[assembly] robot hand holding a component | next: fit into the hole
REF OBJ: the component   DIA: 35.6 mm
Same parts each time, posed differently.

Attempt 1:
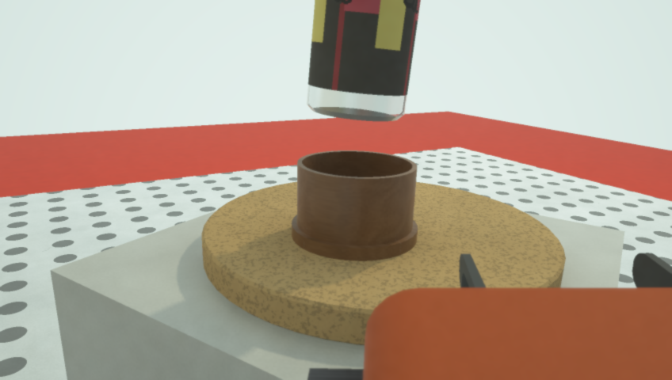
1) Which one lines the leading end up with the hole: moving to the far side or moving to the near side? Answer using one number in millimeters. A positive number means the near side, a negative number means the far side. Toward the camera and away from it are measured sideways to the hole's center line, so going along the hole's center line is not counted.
+1.6
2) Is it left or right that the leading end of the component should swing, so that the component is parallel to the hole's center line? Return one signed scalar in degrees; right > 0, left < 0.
+4
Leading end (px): (354, 113)
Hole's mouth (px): (357, 162)

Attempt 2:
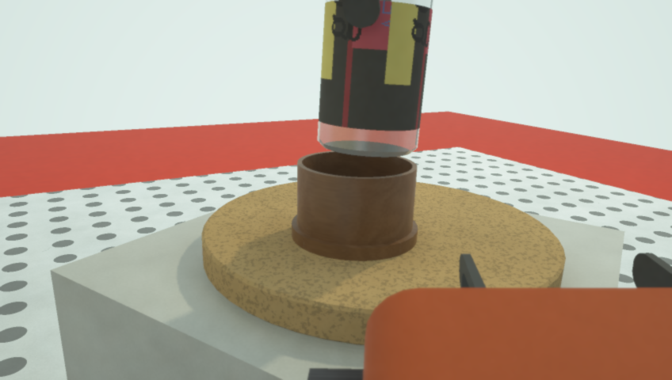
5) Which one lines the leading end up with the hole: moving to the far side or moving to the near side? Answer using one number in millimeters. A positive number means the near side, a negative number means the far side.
-4.5
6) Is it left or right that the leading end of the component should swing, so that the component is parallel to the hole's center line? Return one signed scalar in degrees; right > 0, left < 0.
+2
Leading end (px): (366, 148)
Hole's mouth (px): (357, 162)

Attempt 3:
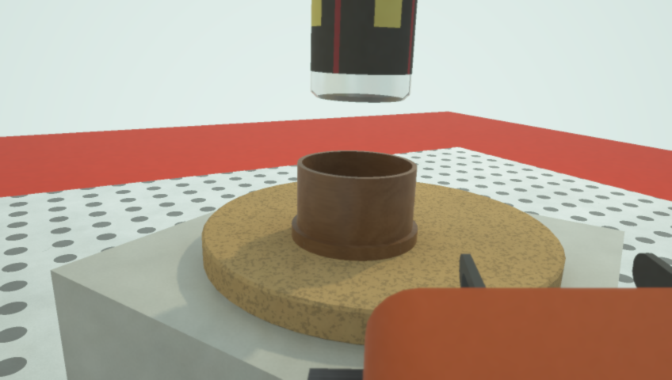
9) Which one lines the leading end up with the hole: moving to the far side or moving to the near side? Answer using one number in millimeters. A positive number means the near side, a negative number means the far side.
0.0
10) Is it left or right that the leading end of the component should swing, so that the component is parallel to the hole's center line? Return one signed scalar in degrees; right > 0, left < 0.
0
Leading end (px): (359, 97)
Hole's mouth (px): (357, 162)

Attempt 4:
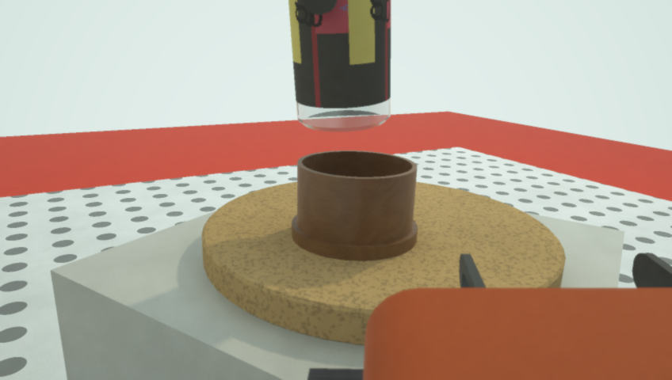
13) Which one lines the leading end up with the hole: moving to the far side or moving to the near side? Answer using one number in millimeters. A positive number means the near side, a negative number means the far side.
+10.5
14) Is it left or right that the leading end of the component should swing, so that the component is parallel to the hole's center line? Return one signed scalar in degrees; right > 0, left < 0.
-4
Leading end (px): (343, 120)
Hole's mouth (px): (357, 162)

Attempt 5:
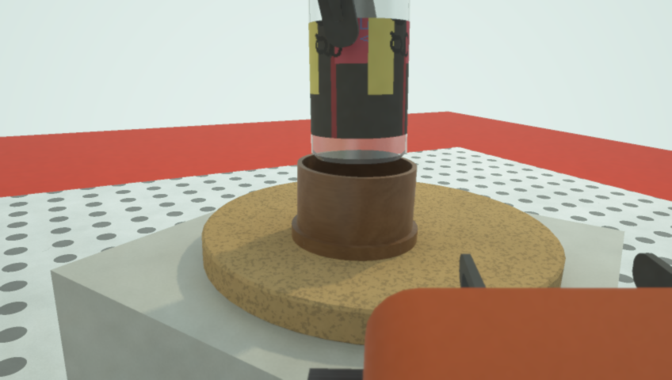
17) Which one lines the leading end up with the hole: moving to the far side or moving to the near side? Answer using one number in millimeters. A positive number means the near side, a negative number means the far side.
+2.9
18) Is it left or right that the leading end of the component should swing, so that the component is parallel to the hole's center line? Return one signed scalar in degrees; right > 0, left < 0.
-2
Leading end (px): (358, 156)
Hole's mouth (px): (357, 162)

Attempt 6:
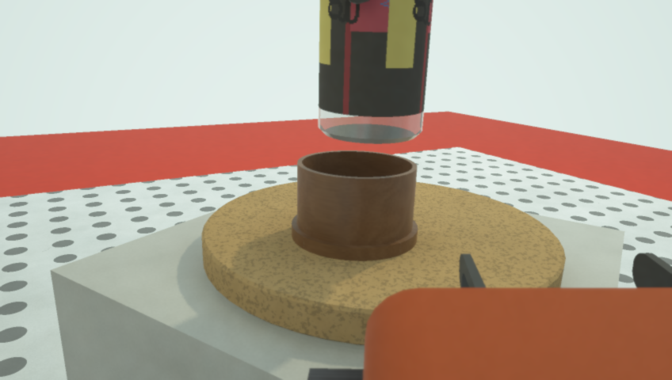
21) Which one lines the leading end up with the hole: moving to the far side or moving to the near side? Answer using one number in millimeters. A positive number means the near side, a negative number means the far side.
-8.6
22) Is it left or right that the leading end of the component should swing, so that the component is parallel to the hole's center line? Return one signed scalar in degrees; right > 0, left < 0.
0
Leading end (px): (369, 132)
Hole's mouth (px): (357, 162)

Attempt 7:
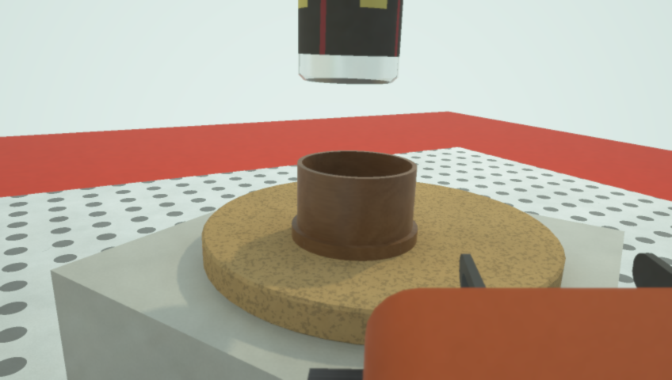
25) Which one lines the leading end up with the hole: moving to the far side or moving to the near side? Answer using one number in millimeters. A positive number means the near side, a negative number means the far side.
+1.2
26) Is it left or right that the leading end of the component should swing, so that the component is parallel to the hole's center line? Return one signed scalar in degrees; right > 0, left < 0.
0
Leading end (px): (347, 80)
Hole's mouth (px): (357, 162)

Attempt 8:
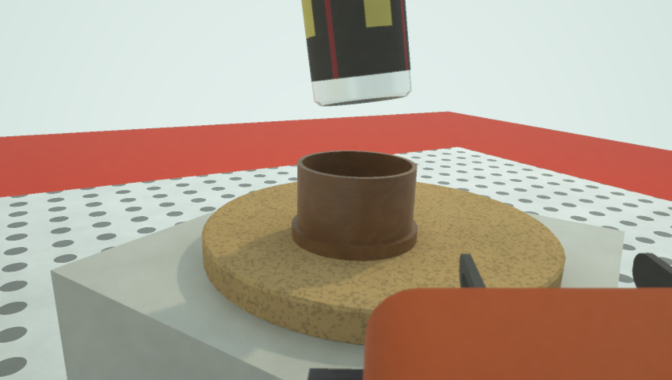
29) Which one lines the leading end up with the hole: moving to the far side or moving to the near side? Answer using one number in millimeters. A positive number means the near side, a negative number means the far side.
+2.0
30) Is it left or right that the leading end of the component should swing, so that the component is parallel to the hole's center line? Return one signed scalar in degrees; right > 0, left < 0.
-8
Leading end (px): (363, 101)
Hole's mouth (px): (357, 162)
